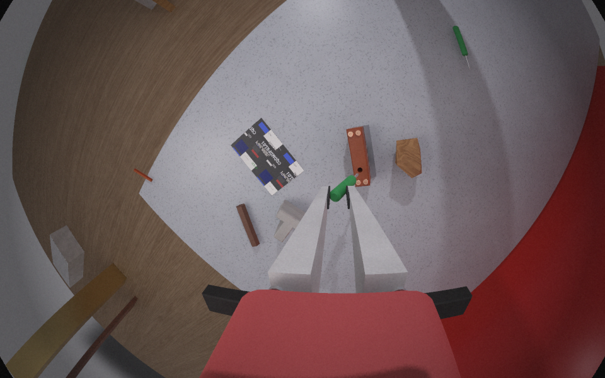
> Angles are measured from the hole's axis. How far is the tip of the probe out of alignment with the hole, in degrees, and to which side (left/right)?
11 degrees, right

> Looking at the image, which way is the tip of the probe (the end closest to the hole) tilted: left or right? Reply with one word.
right

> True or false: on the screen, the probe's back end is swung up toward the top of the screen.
False

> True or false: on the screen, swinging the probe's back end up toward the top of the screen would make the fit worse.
False

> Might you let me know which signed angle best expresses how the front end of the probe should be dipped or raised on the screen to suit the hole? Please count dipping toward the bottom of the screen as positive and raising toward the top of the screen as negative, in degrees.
+2°
